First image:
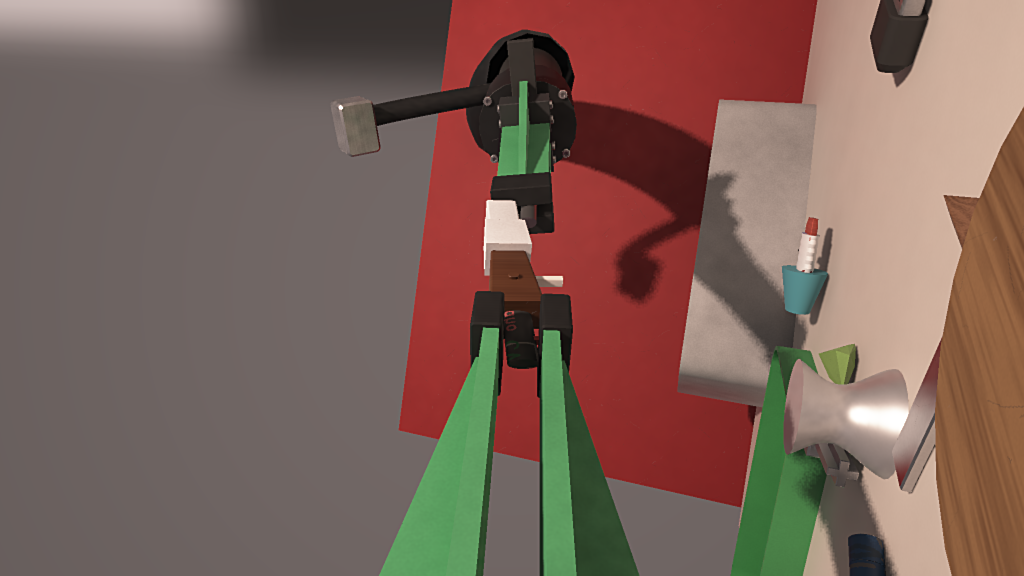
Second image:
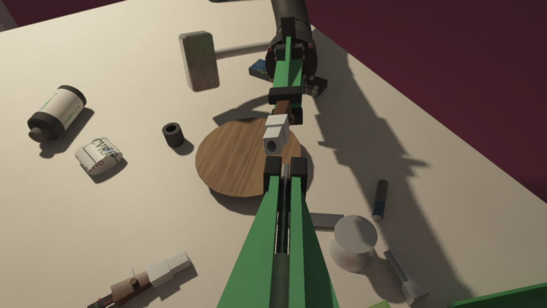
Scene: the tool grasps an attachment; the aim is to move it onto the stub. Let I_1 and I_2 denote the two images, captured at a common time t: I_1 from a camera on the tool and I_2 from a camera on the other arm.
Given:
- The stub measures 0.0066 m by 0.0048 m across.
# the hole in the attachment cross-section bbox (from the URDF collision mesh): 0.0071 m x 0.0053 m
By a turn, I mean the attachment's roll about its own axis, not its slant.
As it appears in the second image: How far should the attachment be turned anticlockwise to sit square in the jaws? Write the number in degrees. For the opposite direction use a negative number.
-3
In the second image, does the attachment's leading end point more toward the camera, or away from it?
Toward
